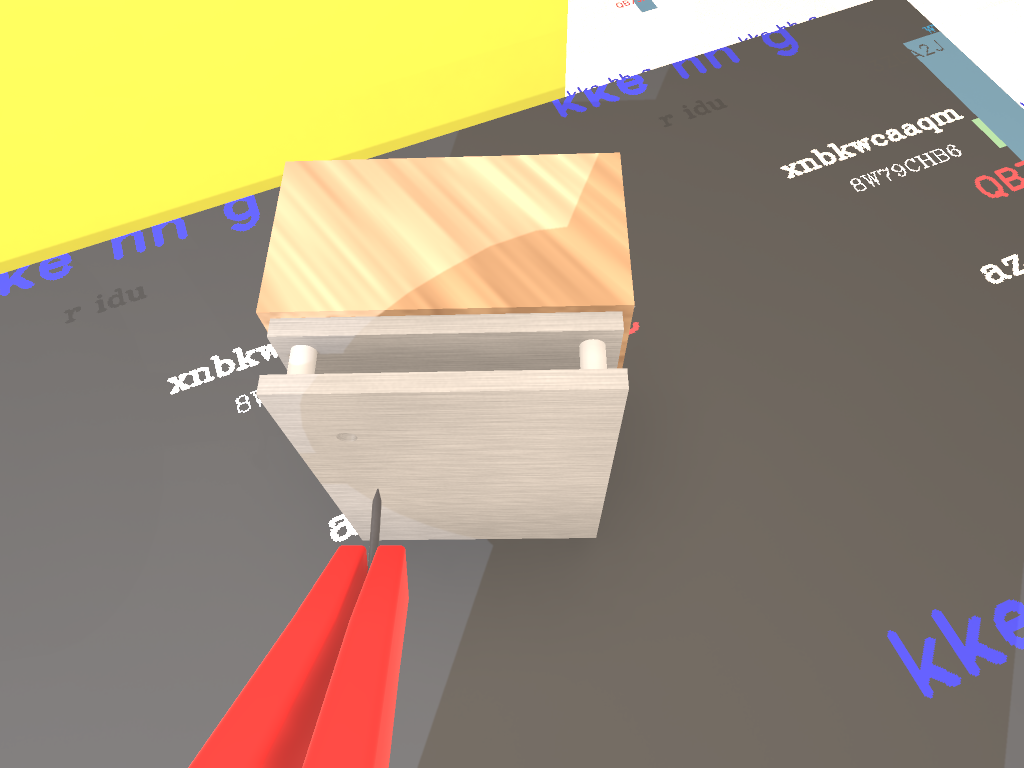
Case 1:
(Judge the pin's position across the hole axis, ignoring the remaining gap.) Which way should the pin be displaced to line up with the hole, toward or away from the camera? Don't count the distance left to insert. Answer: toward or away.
toward
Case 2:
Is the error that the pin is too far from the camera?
Yes
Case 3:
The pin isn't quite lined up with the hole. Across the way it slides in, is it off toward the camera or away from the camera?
away
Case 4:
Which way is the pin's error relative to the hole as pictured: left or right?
Right
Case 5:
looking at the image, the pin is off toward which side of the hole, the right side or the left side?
the right side
